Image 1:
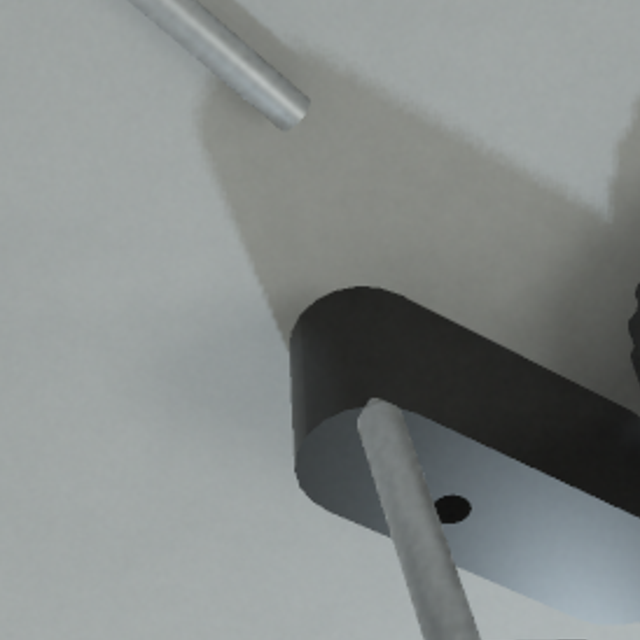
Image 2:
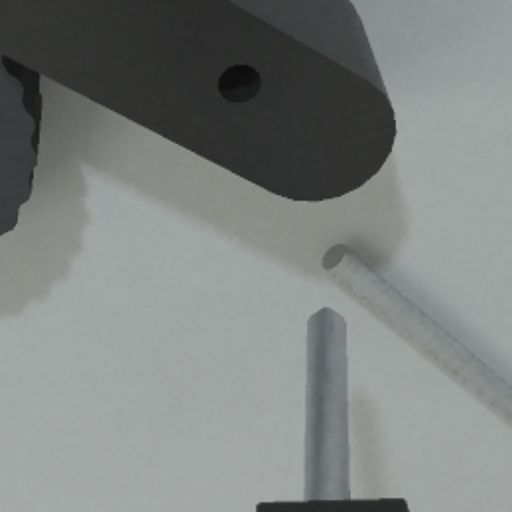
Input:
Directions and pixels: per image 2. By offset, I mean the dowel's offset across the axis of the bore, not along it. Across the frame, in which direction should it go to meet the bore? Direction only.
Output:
left

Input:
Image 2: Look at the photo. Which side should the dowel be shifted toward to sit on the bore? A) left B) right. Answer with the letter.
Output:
A

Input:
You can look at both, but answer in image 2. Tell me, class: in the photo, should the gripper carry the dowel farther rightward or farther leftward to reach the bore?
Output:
It should carry it farther leftward.

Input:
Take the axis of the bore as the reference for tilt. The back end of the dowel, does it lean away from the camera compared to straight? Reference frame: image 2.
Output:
No

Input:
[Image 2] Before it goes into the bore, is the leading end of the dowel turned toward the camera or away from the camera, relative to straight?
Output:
away

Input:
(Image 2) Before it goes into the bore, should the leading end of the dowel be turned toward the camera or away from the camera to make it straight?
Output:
toward

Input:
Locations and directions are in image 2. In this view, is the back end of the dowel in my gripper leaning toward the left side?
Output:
Yes

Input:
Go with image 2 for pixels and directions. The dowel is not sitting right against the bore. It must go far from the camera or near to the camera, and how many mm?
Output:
Near to the camera, by 29.2 mm.

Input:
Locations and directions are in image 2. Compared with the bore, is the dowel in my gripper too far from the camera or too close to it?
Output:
It's too far from the camera.

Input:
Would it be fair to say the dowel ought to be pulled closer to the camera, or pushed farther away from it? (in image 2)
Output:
pulled
